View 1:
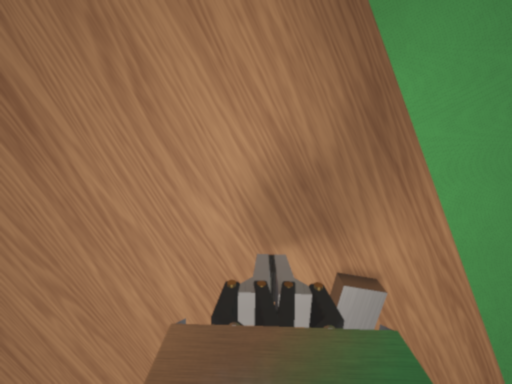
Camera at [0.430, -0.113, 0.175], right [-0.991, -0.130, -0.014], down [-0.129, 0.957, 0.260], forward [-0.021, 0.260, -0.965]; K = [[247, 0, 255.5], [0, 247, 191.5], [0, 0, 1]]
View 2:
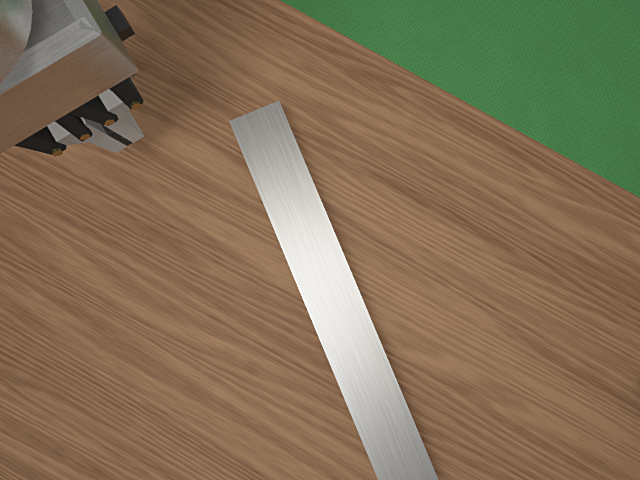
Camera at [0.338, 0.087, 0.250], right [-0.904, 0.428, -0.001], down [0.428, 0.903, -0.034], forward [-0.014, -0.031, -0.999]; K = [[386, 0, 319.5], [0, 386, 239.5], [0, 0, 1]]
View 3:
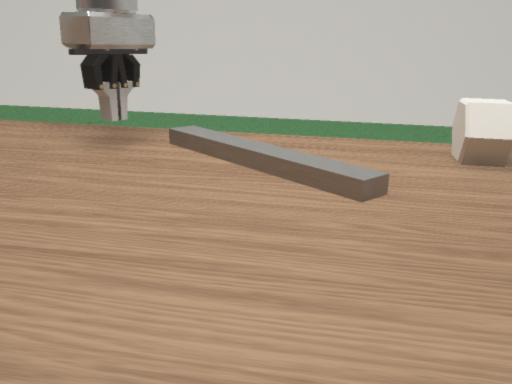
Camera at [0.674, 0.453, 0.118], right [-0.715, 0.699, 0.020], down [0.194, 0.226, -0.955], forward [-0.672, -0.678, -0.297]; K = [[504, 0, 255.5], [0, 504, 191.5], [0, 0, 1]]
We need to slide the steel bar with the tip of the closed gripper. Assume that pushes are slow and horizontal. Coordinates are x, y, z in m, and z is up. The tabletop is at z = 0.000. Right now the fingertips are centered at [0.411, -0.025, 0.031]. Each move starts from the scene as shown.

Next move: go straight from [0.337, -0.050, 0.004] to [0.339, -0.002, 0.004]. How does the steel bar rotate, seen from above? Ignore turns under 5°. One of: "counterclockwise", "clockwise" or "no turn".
no turn

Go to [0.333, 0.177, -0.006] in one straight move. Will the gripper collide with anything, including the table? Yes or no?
Yes

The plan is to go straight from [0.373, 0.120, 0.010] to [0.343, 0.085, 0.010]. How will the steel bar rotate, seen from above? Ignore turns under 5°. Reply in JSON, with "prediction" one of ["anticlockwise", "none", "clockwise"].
{"prediction": "clockwise"}

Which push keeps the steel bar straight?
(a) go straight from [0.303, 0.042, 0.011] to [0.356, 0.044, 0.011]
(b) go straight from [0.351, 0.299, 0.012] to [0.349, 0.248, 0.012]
(b)

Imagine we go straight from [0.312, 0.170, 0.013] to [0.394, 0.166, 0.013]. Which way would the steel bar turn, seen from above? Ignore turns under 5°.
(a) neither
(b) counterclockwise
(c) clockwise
c

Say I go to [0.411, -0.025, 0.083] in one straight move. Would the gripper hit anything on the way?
No.

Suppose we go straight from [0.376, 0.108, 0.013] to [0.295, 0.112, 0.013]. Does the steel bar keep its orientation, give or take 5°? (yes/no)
no

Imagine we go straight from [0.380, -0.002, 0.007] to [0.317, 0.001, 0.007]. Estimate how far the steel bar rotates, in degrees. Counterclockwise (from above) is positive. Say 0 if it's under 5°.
-16

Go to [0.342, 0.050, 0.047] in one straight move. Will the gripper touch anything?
No.

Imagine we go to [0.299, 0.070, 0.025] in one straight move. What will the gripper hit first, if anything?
Nothing
